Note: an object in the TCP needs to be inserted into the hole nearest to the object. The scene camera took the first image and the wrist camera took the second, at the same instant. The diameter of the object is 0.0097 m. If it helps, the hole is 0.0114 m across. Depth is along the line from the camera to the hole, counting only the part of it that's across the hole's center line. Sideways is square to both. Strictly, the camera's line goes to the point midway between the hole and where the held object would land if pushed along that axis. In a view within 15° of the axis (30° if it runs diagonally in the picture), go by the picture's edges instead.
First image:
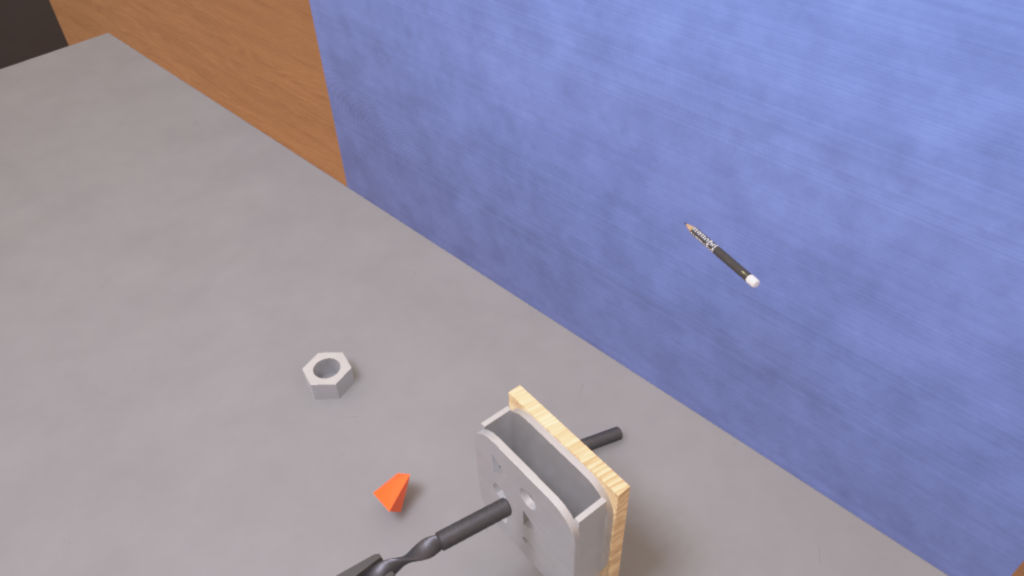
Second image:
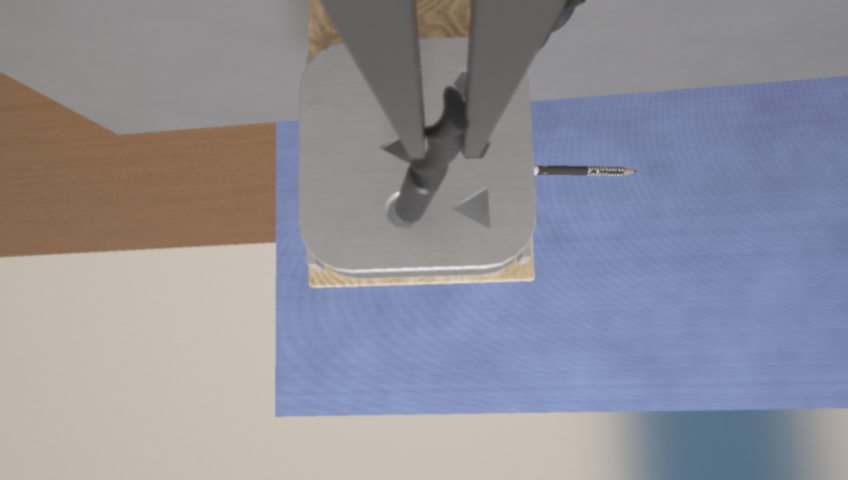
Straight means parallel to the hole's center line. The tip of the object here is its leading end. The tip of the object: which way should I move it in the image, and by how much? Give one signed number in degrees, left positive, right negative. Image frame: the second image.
-9°
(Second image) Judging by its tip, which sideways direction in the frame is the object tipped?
Left
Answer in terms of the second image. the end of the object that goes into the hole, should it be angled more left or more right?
right
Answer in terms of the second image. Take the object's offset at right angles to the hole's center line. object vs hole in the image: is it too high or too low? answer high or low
low
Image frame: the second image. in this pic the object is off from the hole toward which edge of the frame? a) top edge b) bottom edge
b
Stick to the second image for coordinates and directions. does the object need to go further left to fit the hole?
yes
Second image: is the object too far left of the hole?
no
